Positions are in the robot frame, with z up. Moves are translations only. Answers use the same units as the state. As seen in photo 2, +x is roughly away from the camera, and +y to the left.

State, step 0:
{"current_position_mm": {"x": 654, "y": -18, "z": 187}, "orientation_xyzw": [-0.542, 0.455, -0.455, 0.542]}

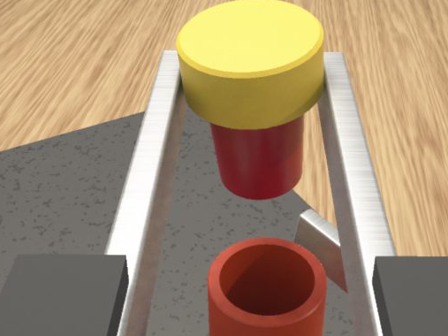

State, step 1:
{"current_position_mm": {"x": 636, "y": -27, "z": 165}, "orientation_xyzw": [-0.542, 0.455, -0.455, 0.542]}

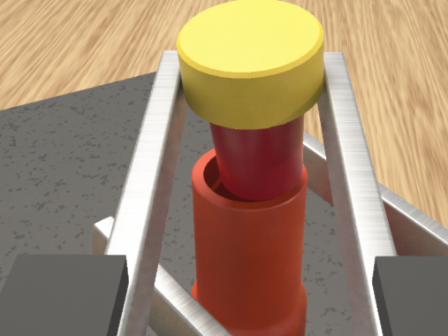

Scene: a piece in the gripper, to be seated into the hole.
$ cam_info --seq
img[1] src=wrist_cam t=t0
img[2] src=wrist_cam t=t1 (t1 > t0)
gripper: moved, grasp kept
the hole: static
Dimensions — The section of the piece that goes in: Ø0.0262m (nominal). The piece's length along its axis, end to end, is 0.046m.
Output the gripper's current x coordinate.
636

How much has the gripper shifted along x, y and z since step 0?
{"x": -18, "y": -9, "z": -22}

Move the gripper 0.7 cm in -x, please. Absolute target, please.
{"x": 629, "y": -27, "z": 165}

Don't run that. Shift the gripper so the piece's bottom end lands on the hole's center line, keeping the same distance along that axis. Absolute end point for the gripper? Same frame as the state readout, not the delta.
{"x": 636, "y": -23, "z": 165}
